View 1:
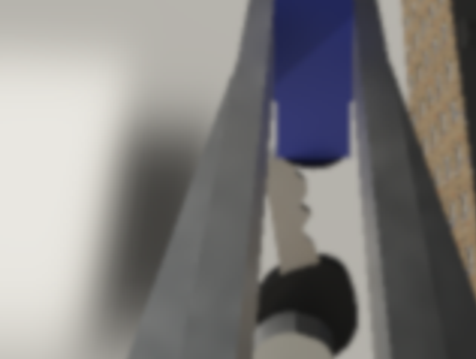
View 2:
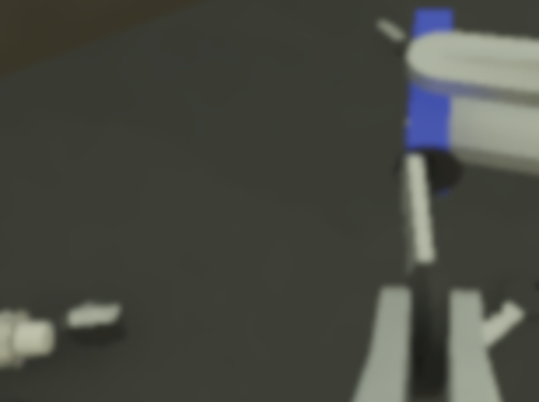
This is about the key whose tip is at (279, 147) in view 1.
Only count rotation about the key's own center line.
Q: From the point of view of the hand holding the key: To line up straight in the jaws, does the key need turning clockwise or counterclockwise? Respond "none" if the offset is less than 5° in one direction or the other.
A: counterclockwise
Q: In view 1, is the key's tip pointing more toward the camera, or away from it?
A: toward
